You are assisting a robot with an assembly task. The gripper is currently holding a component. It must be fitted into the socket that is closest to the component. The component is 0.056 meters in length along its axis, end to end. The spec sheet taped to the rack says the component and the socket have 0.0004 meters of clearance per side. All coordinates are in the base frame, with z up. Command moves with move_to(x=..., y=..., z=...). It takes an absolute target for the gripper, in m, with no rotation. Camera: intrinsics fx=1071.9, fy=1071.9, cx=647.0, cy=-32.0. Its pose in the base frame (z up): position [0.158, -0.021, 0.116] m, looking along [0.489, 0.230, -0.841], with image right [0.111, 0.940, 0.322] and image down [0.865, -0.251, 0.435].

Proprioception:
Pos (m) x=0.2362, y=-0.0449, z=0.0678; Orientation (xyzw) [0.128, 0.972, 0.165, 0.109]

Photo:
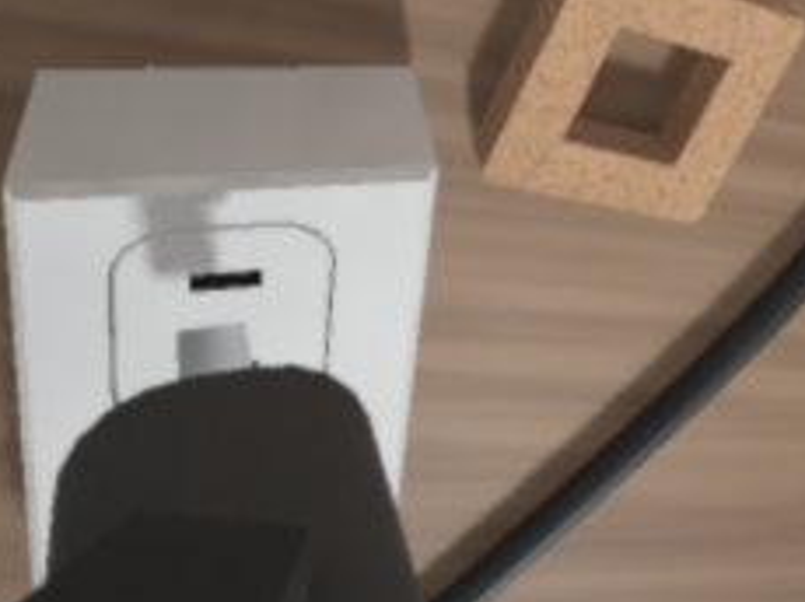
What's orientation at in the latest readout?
[0.128, 0.972, 0.165, 0.109]
